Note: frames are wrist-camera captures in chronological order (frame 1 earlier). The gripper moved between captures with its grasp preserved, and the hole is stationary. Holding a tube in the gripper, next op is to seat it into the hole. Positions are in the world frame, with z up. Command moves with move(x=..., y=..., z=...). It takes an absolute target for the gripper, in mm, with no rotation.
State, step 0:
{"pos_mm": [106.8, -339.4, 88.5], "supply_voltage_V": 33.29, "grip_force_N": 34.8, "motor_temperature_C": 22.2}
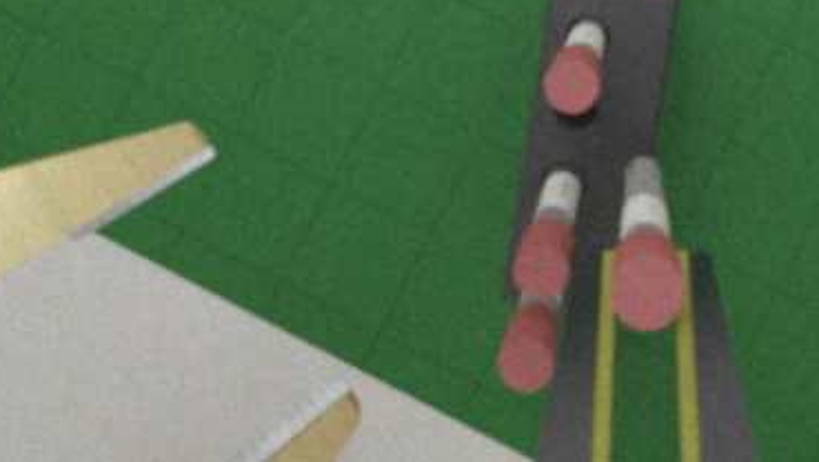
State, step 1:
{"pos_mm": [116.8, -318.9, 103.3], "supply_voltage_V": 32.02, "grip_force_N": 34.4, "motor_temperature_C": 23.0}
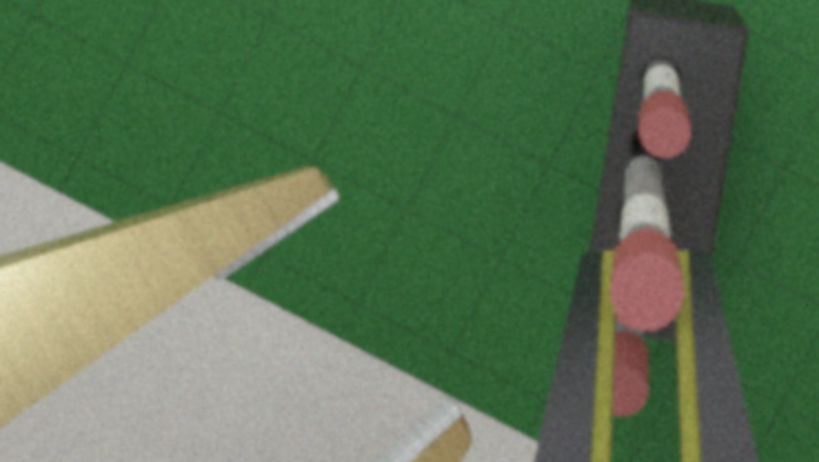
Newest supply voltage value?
32.02 V
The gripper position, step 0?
[106.8, -339.4, 88.5]
